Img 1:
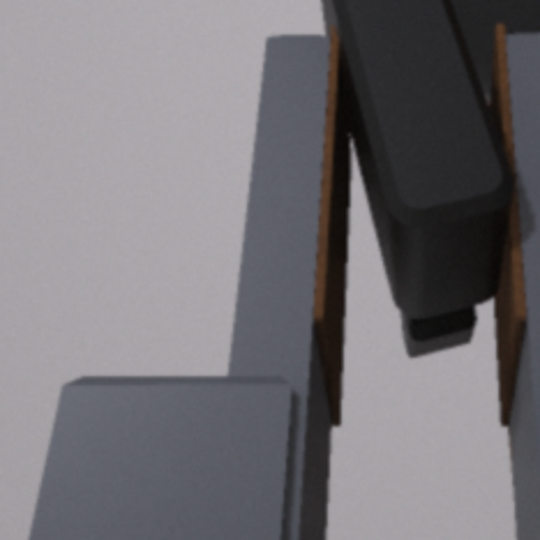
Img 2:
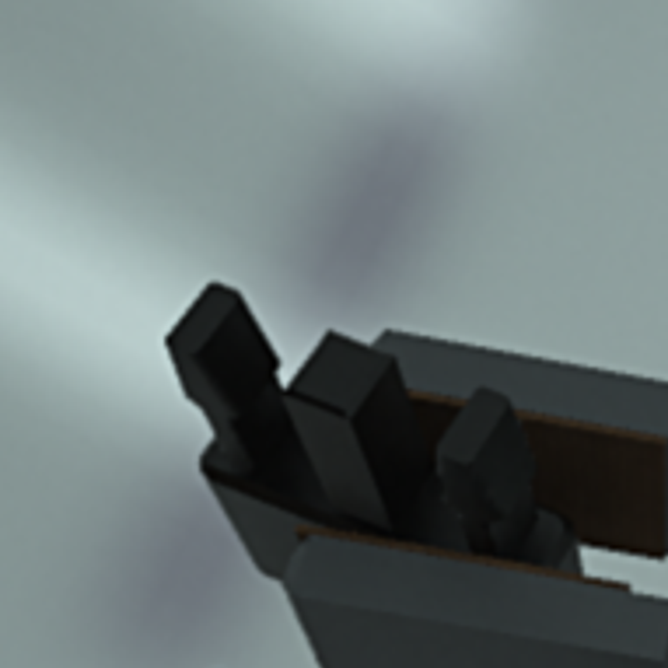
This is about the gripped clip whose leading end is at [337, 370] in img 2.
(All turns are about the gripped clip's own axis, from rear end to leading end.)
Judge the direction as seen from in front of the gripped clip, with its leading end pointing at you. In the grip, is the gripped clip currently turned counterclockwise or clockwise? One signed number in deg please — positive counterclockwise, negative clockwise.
-14
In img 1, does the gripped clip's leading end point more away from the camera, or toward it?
Away
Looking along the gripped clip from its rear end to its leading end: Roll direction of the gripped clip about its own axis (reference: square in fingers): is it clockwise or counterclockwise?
Counterclockwise
